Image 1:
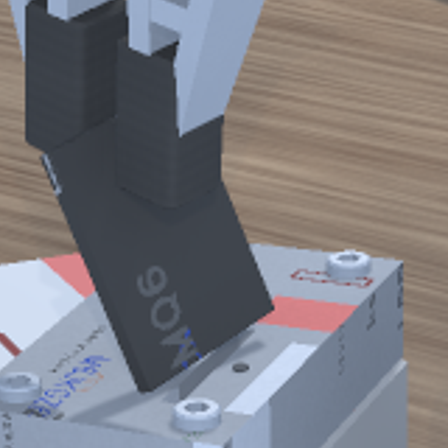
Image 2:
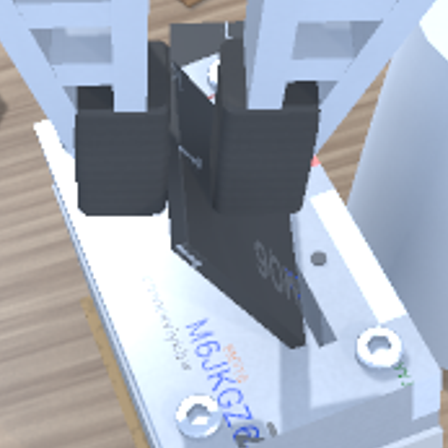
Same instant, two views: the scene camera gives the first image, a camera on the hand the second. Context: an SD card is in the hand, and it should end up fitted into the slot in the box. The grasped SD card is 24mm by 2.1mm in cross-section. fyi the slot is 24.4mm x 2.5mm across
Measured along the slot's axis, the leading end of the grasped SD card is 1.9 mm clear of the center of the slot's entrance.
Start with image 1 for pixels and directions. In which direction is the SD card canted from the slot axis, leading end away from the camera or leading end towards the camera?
towards
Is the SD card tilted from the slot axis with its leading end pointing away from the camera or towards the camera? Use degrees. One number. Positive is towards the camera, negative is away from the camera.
8.7
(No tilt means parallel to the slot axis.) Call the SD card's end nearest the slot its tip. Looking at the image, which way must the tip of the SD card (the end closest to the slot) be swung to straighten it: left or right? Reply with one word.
left
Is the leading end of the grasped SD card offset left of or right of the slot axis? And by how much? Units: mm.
0.1 mm left
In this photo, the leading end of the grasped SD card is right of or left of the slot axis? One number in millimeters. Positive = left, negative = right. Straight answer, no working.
0.1
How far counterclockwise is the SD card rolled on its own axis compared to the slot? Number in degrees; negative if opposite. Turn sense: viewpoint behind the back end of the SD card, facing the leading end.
-18.3
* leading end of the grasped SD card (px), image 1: (208, 351)
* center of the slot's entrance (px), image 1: (209, 364)
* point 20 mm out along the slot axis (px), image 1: (205, 214)
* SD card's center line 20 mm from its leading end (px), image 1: (148, 205)
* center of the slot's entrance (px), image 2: (289, 270)
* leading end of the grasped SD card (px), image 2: (288, 262)
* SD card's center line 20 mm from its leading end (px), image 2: (219, 197)
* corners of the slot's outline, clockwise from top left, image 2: (245, 206), (262, 199), (337, 340), (319, 347)
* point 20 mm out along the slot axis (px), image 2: (278, 175)
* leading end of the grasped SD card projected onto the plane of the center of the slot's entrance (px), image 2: (289, 271)
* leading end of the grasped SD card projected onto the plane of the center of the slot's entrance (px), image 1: (209, 364)
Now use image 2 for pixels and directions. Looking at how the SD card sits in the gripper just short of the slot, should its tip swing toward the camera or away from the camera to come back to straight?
Its tip should swing 7.1° toward the camera.
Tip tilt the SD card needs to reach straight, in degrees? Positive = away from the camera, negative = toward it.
-7.1°
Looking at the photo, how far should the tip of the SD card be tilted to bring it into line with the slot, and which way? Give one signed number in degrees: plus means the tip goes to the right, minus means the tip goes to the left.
-20.4°
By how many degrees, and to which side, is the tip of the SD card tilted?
20.4° to the right
